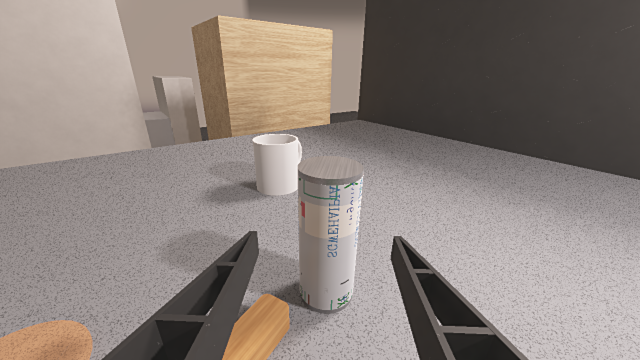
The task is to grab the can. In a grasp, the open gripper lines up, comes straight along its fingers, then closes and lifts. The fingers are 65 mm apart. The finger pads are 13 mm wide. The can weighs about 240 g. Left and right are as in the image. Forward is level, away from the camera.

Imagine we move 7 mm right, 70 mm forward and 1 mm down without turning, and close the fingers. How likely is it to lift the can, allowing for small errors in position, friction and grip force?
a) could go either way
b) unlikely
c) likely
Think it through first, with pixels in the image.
Open fingertips: [289, 184] and [377, 187]
Their height above the table: 126 mm
Way in: clear.
The fingers overlap it by 5 mm from their tips.
They meet a corner or a slope.
That's too steep for friction to hold.
Answer: b

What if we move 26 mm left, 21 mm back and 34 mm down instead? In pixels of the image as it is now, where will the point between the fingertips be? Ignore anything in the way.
[266, 331]

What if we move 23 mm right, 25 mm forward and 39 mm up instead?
[370, 153]

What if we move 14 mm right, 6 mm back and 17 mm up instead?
[358, 222]

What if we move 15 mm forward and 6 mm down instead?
[324, 236]

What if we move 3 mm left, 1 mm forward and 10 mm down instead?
[317, 259]

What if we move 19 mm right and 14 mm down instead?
[360, 268]

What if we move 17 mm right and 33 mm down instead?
[354, 295]

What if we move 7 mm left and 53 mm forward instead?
[312, 195]
